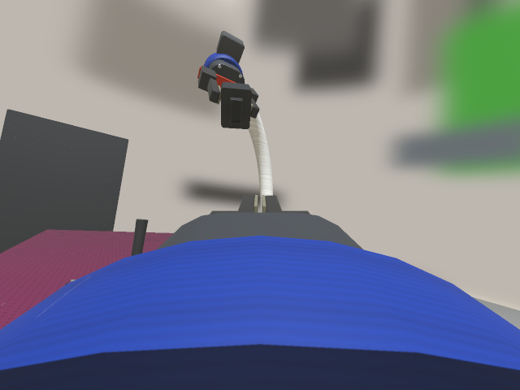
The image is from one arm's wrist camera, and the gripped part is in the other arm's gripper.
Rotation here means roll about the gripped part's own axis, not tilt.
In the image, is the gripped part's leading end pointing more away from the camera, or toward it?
Toward

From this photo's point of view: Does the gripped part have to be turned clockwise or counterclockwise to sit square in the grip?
Clockwise

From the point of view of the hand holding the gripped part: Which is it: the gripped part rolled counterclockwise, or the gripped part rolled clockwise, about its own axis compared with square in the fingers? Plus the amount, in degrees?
19 degrees clockwise
